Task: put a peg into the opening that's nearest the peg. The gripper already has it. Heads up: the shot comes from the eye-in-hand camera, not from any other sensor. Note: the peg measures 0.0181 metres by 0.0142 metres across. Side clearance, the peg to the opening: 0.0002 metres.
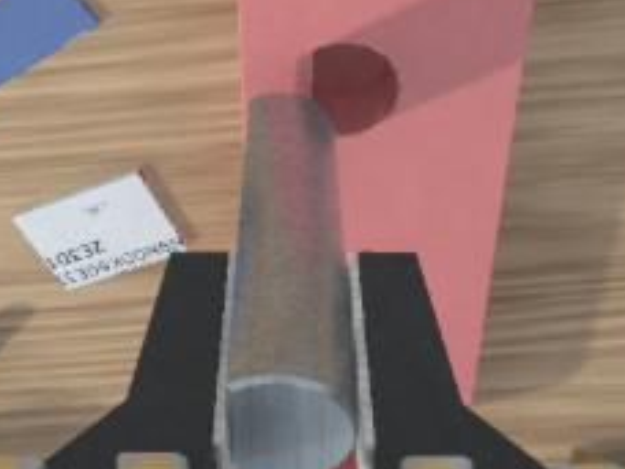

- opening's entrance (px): (343,91)
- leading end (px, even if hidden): (281,135)
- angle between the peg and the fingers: 0°
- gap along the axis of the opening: 4.9 mm
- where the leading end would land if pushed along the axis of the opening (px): (281,117)

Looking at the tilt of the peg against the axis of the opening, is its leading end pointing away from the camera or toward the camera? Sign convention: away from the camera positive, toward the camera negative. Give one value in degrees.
0

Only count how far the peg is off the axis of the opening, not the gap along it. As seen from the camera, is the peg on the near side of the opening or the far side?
far

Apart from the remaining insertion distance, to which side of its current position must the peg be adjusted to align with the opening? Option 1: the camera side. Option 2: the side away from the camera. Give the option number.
1
